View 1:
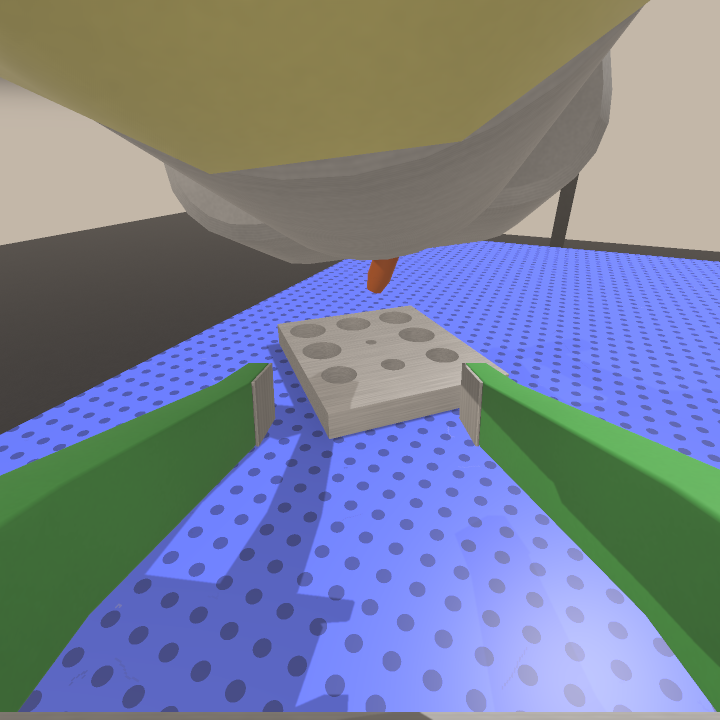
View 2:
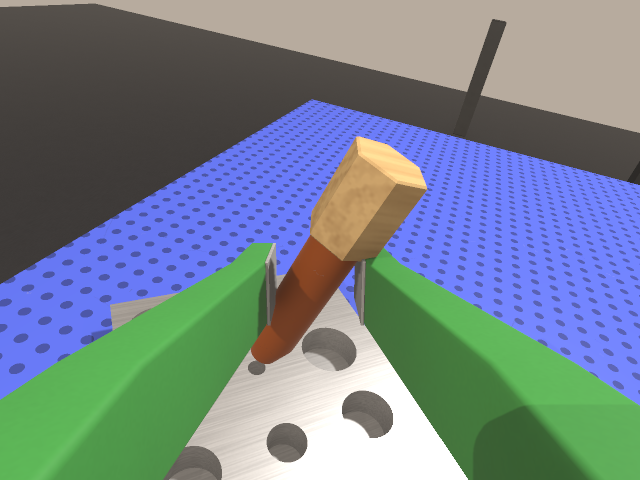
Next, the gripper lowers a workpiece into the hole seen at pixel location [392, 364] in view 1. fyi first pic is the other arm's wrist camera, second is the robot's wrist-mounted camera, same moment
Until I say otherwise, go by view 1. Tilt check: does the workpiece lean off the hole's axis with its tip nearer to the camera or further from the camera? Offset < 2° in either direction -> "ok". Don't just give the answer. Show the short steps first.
If it were straight, the workpiece would be seen about 72° from end-on
It's seen about 71° from end-on
Its tail end leans 72 - 71 = 1° nearer to the camera, so its tip points further from the camera
Final answer: ok
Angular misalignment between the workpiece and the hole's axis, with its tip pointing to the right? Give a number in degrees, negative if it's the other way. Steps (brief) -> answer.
Tip at (374, 290)
10 mm back along its center line: (379, 274)
If it were straight, that would be at (374, 273)
The difference has a component of 5.5 px to the right
At about 1.74 px/mm, that's 5.5 / 1.74 = 3.2 mm
Its tail end leans asin(3.2 / 10) = 19° that way, so its tip points to the left
Final answer: -19
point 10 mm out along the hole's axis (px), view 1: (393, 350)
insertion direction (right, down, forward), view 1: [-0.01, 0.89, 0.46]
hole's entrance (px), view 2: (287, 441)
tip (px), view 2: (264, 351)
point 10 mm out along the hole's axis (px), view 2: (290, 426)
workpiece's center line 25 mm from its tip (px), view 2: (298, 299)
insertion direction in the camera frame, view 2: [-0.15, 0.82, 0.56]
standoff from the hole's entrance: 48.6 mm
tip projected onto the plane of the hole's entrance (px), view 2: (253, 438)
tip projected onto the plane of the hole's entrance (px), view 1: (373, 363)
